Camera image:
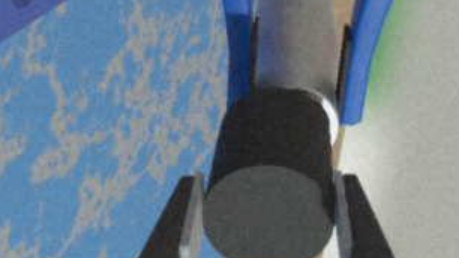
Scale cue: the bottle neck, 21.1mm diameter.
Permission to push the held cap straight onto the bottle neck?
Not yet. Tilt the held cap's tail end 3° toward the viewer, pivoting on its leading end. Move the held cap 5 mm to the right. Then slide it straight on.
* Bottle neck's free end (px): (294, 127)
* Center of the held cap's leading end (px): (275, 136)
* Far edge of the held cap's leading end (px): (274, 181)
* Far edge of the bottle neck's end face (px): (293, 164)
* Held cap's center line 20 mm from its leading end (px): (270, 186)
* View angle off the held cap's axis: 32°
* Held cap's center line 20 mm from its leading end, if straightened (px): (272, 182)
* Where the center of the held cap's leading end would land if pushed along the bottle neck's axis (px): (275, 128)
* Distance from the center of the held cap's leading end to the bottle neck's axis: 5 mm
